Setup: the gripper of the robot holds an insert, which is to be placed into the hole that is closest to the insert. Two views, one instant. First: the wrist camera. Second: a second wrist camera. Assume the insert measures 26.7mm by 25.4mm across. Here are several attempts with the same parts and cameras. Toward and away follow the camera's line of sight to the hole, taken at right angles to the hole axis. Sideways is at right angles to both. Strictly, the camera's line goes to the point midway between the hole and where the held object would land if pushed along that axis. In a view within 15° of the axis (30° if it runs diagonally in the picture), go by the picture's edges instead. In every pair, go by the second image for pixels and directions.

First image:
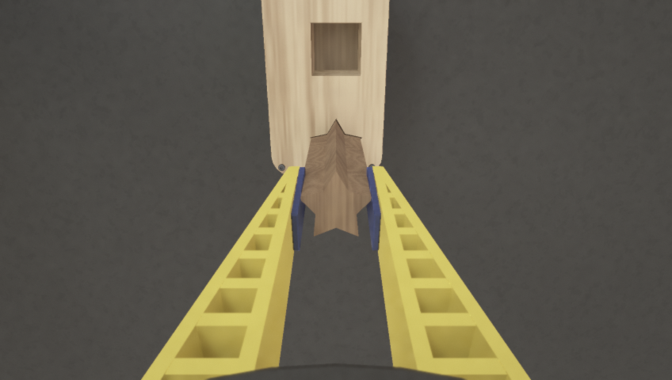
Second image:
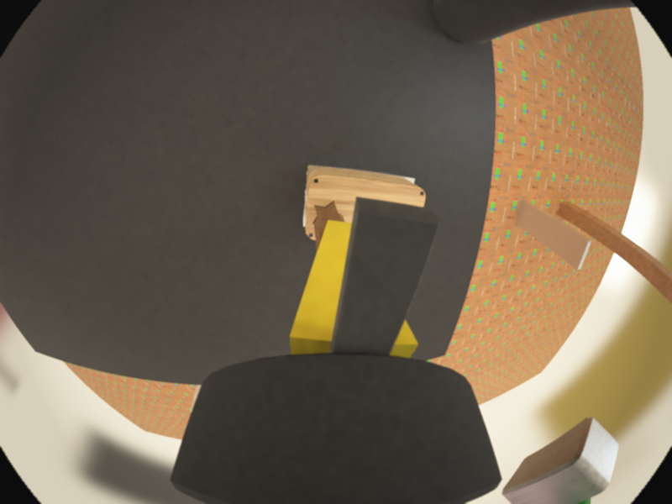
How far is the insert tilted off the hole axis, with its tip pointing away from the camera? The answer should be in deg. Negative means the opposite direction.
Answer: -0.1
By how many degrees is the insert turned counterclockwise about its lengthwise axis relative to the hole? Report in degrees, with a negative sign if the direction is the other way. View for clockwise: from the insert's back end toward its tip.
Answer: 0.0
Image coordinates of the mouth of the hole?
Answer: [326, 215]
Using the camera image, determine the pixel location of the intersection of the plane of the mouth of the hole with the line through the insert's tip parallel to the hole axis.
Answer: [327, 215]

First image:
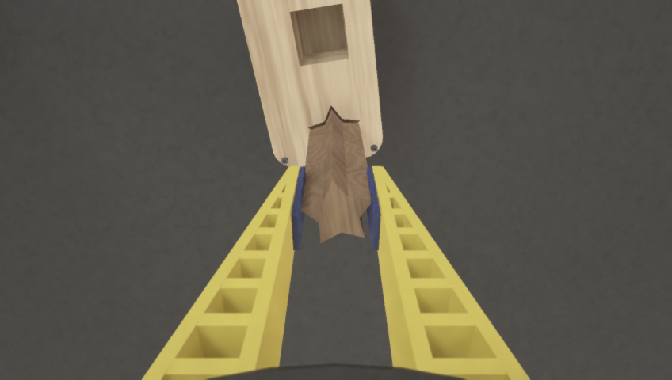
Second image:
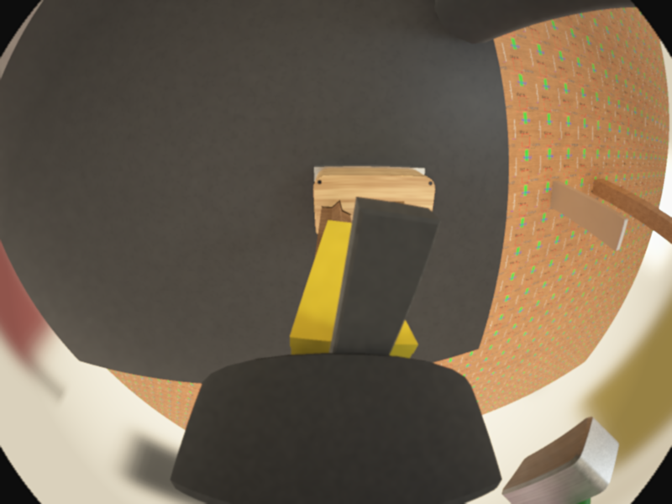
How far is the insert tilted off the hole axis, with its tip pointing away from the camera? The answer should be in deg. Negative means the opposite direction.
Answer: 0.1
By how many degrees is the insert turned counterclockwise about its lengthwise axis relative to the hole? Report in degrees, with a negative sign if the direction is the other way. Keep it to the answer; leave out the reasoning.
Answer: 0.0
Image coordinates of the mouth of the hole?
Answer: [335, 214]
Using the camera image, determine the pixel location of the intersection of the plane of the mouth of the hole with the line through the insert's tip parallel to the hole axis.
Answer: [334, 214]

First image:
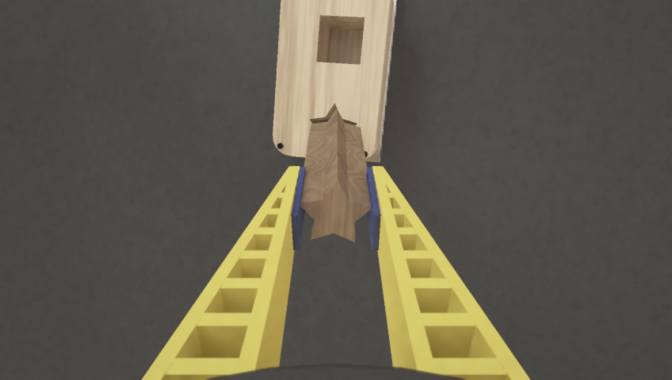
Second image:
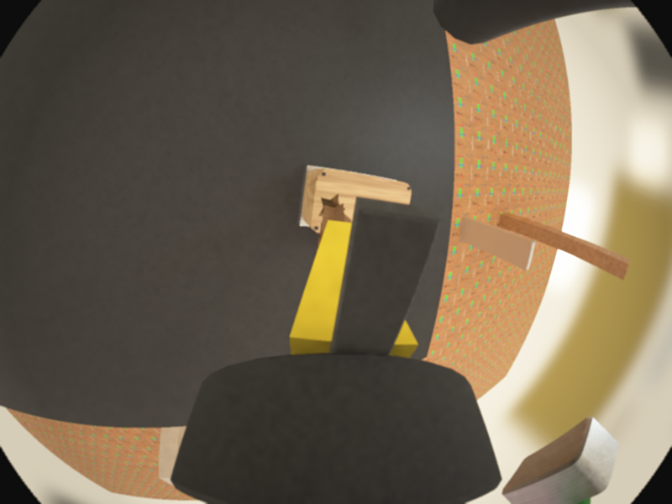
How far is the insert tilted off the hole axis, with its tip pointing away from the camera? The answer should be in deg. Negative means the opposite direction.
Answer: 14.7
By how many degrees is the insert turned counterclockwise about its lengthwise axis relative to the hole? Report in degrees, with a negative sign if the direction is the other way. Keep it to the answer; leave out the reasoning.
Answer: -0.5
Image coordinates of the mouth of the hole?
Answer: [331, 207]
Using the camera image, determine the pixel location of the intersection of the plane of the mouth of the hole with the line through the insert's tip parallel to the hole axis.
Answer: [329, 212]

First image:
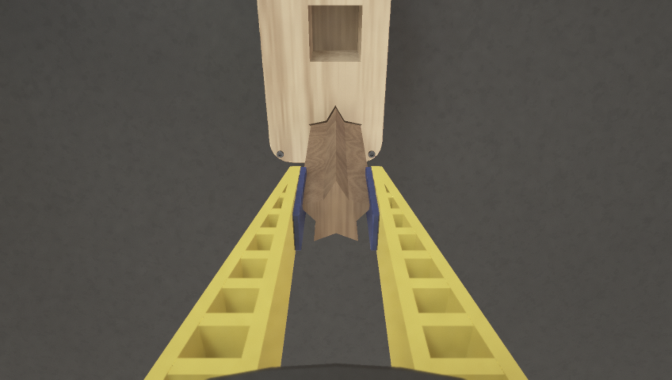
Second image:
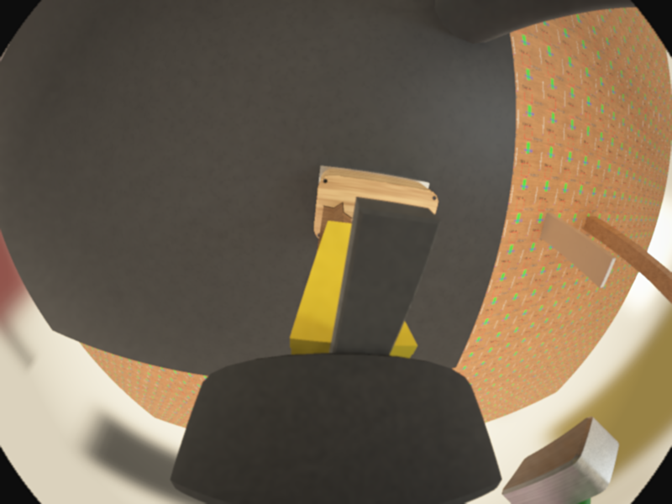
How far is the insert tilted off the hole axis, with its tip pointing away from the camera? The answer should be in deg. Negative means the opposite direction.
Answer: -0.1
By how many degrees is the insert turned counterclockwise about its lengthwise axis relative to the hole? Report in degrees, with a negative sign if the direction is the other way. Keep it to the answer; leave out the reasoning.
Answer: 0.0
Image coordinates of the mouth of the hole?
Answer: [335, 216]
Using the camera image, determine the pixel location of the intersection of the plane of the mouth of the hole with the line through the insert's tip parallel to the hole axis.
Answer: [335, 216]

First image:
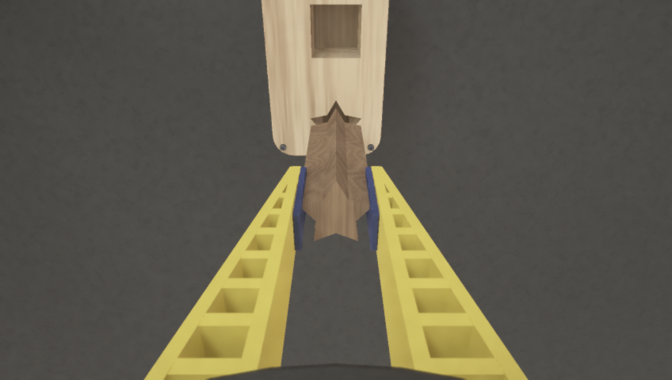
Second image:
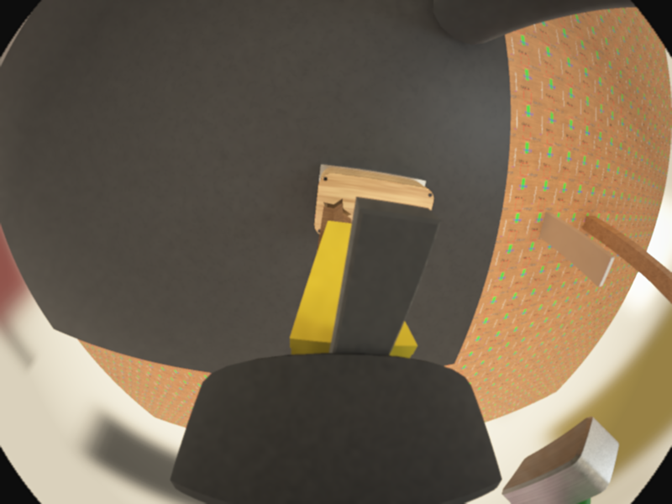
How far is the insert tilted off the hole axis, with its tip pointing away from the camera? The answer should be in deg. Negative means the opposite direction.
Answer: 0.0
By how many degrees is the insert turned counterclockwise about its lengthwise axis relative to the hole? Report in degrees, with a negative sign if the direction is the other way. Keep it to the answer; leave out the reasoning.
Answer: 0.0
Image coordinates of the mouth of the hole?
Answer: [335, 212]
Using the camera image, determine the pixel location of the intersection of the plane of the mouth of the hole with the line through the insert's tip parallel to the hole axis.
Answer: [335, 212]
